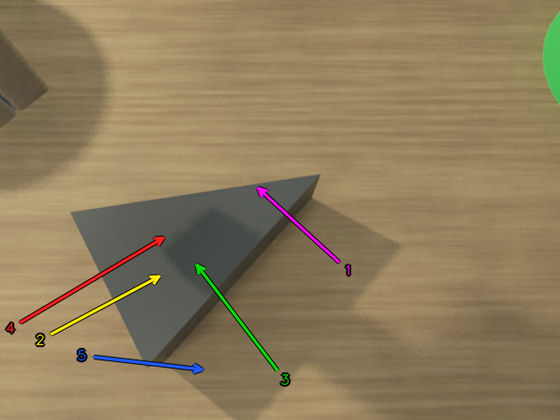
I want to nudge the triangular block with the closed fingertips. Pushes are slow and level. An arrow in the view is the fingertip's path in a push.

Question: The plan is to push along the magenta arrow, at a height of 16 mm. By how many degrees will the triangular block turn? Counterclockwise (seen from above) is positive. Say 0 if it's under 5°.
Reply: 26
